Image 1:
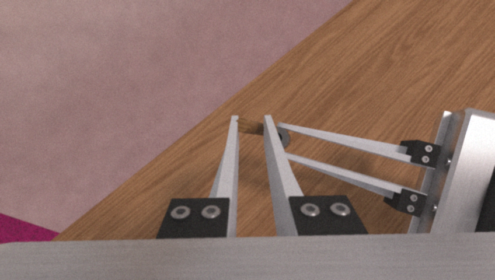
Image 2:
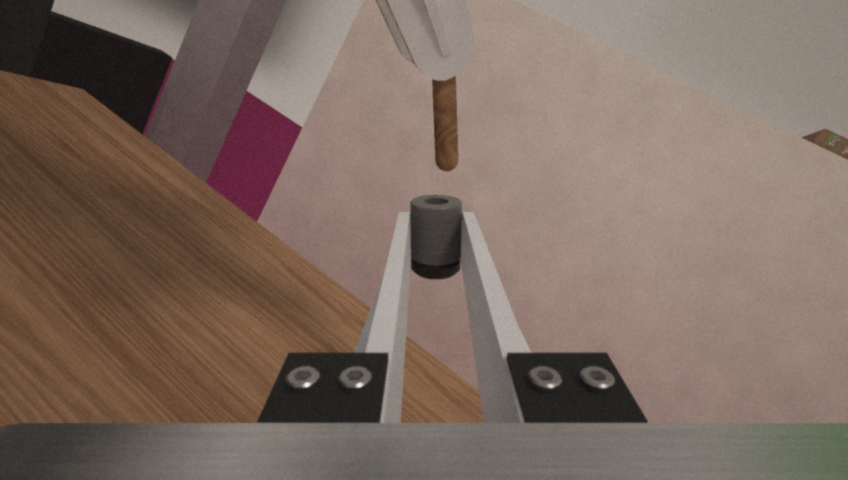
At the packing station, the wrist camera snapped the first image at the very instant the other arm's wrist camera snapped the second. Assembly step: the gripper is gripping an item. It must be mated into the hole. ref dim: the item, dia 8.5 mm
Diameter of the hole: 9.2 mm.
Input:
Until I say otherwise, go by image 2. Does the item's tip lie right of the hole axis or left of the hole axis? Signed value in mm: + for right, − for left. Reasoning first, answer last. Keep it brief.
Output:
Tip at [447, 171], hole at [436, 201]
Gap along the axis ≈ 10.7 mm
Pushed straight in, it lands at [446, 199]
Its miss has a component of 10.6 px right
Scale that way ≈ 2.7 px/mm
Offset = 10.6 / 2.7 = 3.9 mm
=> 3.9
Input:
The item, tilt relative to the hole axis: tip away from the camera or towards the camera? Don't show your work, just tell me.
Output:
Towards
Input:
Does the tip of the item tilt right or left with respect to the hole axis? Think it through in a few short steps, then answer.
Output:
Tip at [447, 171]
30 mm back along its center line: [444, 86]
If it were straight, that would be at [448, 85]
The difference has a component of 4.1 px left
At about 2.86 px/mm, that's 4.1 / 2.86 = 1.4 mm
Its back end leans asin(1.4 / 30) = 3° that way, so its tip points right
=> Right
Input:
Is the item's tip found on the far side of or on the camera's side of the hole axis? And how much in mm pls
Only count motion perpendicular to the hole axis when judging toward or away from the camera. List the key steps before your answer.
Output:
Tip at [447, 171], hole at [436, 201]
Gap along the axis ≈ 10.7 mm
Pushed straight in, it lands at [446, 199]
Its miss has a component of 1.7 px away from the camera
Scale that way ≈ 0.73 px/mm
Offset = 1.7 / 0.73 = 2.3 mm
=> Far side, 2.3 mm
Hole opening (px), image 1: [276, 138]
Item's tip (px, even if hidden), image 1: [273, 131]
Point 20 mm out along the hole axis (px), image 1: [273, 137]
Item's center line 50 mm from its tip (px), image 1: [249, 126]
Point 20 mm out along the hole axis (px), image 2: [436, 146]
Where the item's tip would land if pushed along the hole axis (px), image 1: [275, 132]
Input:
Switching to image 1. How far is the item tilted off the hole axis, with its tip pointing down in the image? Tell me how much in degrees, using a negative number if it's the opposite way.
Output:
0
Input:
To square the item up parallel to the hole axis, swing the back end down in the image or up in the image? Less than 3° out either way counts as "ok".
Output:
ok
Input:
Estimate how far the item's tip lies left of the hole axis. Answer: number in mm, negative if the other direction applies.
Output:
0.9
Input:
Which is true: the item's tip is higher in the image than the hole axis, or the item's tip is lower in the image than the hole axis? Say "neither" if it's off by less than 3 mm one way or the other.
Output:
Higher
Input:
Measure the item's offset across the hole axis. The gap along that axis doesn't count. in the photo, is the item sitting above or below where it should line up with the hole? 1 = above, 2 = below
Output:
1
